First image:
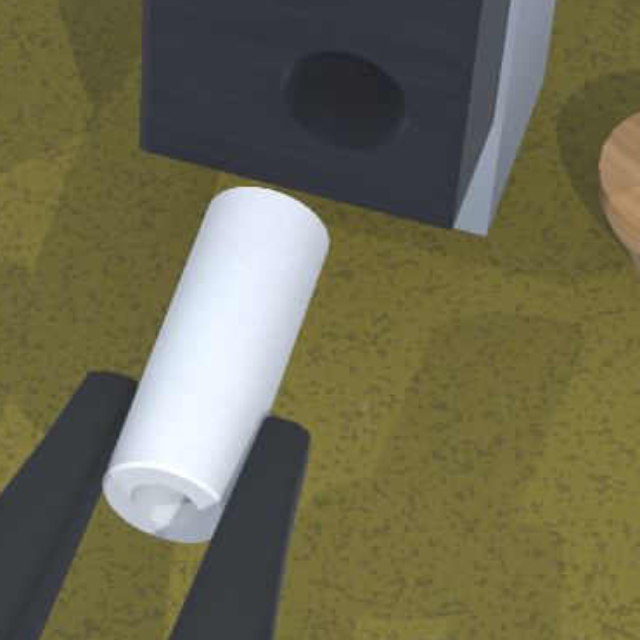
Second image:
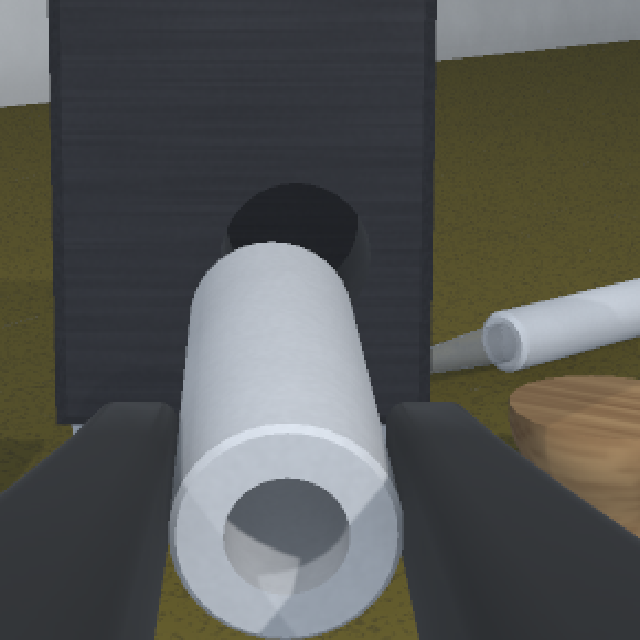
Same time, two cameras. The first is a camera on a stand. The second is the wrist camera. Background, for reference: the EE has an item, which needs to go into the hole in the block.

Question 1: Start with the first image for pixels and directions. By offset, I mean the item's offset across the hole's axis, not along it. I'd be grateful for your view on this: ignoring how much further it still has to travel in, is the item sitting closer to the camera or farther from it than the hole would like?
farther
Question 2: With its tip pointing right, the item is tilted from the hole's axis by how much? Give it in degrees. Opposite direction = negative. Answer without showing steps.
-2.2
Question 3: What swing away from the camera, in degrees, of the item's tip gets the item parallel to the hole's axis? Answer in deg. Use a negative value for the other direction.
4.7
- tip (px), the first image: (268, 228)
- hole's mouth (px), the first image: (344, 100)
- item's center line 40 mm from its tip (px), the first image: (180, 464)
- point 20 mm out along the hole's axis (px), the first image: (302, 200)
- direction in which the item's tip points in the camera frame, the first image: [0.30, -0.78, 0.54]
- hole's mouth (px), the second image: (295, 256)
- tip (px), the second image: (271, 320)
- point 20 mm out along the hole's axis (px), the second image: (300, 294)
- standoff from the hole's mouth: 25.3 mm
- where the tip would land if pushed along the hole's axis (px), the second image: (270, 268)
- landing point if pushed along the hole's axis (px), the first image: (322, 102)
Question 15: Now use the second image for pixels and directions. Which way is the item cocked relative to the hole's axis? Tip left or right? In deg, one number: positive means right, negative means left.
-1.1
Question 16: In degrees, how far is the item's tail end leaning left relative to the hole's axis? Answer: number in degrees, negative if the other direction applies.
-1.1
